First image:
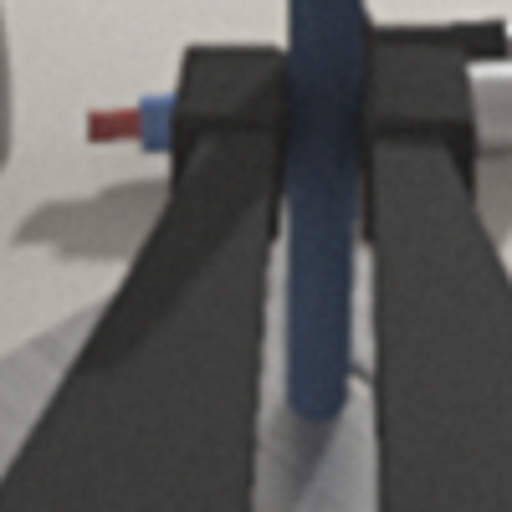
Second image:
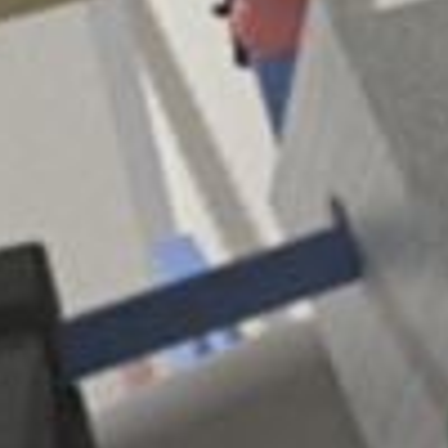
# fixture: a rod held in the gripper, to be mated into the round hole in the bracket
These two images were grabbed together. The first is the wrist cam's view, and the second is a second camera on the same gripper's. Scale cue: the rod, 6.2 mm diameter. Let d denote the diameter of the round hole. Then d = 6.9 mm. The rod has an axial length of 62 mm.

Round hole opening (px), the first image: (335, 382)
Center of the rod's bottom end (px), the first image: (317, 395)
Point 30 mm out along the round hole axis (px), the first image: (342, 129)
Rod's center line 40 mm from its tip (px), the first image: (324, 76)
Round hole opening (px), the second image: (341, 228)
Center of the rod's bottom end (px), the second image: (347, 252)
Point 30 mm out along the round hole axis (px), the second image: (58, 313)
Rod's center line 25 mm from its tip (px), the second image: (117, 333)
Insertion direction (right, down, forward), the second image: [0.96, -0.27, 0.10]
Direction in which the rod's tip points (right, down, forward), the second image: [0.93, -0.30, 0.20]
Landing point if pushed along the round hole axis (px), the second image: (352, 251)
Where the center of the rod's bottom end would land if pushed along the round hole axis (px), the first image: (317, 398)

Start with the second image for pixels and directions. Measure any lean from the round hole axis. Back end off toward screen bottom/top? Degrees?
Toward screen bottom, 2°

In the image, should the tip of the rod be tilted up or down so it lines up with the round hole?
down

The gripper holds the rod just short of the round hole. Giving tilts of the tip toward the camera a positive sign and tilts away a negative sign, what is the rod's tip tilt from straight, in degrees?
-6°

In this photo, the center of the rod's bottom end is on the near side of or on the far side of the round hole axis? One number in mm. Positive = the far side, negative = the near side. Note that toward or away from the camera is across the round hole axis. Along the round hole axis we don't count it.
-1

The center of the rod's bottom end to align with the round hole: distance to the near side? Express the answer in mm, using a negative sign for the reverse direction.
-1

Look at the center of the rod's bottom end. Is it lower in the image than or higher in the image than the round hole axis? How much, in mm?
Lower, 2 mm
